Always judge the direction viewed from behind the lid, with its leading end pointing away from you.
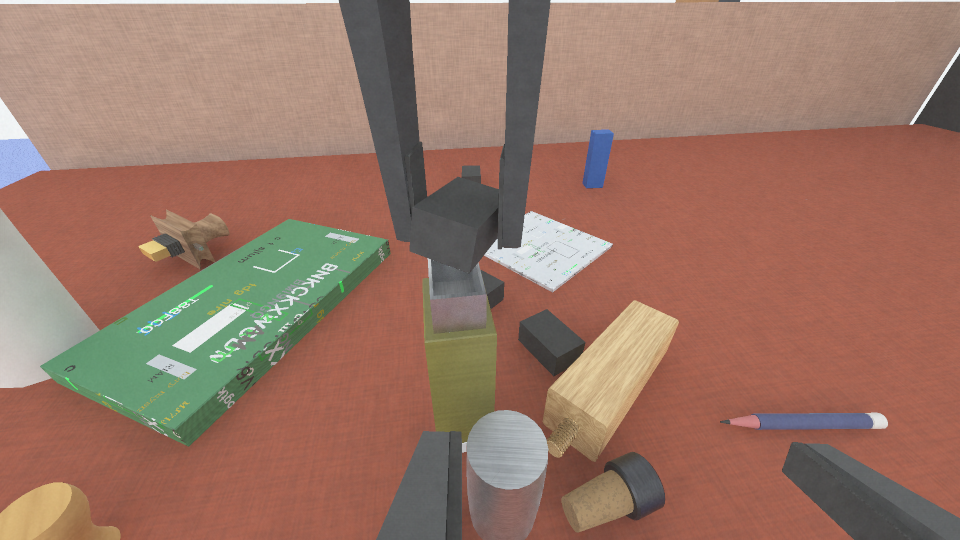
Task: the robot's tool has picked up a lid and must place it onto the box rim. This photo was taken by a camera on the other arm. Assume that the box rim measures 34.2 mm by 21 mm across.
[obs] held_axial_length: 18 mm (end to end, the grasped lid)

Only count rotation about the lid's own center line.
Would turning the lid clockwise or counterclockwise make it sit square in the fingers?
counterclockwise
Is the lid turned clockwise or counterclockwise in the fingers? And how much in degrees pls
clockwise, 14 degrees
